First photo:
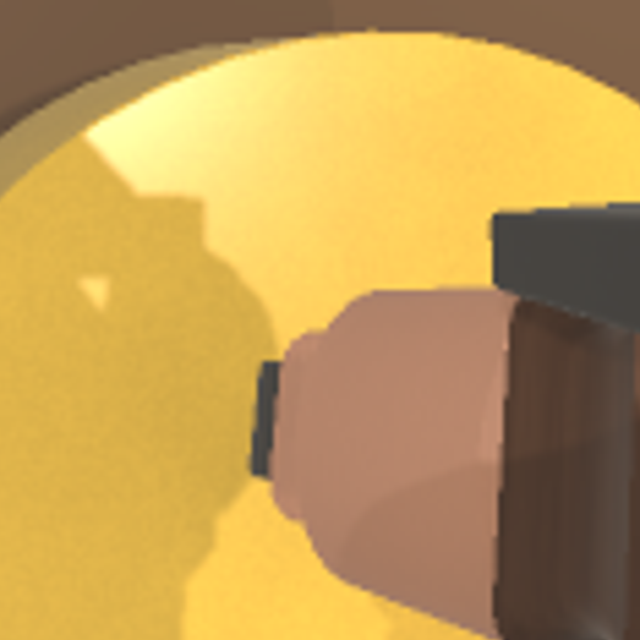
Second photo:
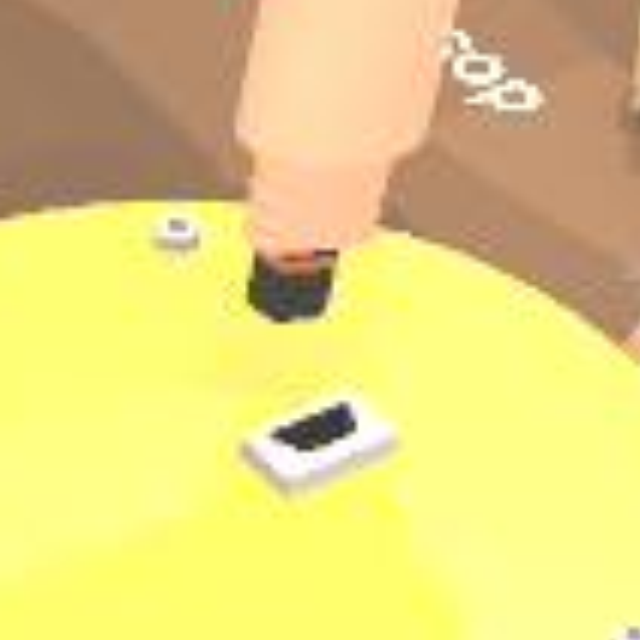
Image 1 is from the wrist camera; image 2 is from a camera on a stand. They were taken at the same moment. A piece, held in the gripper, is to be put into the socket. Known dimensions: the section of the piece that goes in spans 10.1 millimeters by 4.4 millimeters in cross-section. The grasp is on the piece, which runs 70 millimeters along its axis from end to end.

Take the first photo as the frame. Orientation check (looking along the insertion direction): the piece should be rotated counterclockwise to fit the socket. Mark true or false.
True
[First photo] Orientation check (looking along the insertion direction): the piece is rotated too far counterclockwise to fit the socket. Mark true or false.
False
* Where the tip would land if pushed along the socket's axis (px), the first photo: (255, 406)
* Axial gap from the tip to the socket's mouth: 5.9 mm
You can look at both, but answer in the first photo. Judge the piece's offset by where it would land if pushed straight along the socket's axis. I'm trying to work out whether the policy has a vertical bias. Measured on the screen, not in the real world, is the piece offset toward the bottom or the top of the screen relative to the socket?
Top
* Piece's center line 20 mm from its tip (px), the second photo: (325, 157)
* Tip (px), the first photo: (273, 419)
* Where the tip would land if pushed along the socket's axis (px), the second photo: (288, 353)
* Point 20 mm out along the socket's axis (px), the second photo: (328, 279)
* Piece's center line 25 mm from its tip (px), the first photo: (381, 436)
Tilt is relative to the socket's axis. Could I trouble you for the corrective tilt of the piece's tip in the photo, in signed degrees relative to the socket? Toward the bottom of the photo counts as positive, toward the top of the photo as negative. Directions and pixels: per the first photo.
-8°
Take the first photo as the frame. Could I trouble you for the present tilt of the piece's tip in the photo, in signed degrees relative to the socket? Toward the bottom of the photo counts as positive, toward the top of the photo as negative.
+8°
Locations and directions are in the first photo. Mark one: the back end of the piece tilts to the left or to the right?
right
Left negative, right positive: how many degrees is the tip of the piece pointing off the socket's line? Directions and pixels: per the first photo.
-3°
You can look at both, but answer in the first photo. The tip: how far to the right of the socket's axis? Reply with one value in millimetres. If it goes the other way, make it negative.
-13.0
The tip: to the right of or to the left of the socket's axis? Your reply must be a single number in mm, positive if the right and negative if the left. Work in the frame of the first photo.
-13.0
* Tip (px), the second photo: (291, 310)
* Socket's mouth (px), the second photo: (319, 430)
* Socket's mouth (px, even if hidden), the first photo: (383, 446)
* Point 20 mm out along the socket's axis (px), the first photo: (466, 496)
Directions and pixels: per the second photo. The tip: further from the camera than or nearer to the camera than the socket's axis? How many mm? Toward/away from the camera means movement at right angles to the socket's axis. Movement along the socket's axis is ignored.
Further, 13.2 mm
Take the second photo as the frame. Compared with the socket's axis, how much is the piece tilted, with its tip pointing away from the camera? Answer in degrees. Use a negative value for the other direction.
-2
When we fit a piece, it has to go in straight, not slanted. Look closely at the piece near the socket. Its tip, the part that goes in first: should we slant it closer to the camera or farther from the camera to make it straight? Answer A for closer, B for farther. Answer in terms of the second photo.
B
